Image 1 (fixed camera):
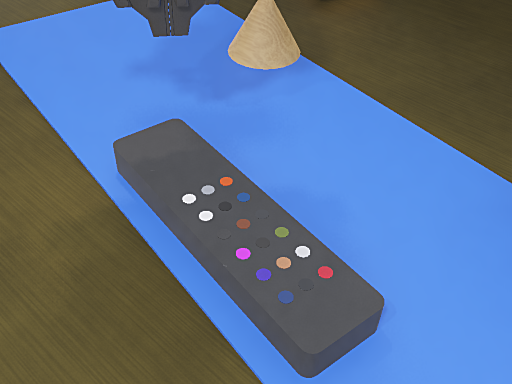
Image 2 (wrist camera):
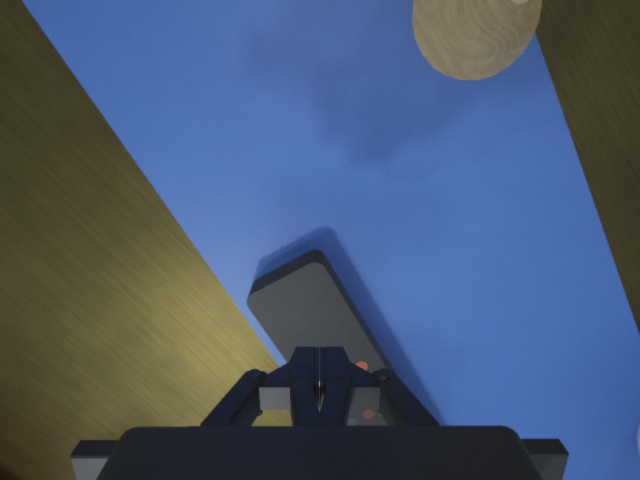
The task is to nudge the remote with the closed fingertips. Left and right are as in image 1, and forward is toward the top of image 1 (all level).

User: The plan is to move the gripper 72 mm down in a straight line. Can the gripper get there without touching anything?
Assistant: No
